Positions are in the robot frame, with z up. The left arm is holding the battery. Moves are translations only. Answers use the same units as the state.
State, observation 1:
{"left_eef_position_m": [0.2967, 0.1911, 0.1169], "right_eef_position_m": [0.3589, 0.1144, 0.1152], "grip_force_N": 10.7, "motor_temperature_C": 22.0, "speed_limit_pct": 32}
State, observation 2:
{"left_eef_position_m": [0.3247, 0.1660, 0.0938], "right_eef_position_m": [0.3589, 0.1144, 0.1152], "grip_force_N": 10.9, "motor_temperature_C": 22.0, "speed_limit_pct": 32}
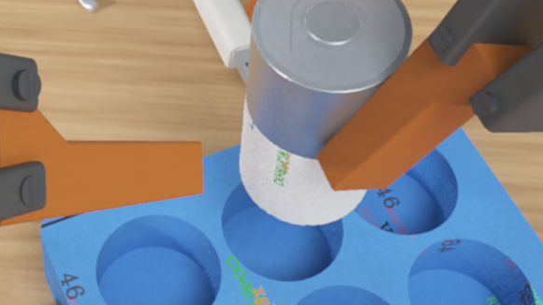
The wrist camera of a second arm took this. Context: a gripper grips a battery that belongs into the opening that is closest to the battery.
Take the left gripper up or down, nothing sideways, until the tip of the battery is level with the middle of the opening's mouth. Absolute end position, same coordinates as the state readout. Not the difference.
[0.3247, 0.1660, 0.0621]
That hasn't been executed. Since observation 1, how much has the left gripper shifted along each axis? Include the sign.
[0.0280, -0.0251, -0.0231]
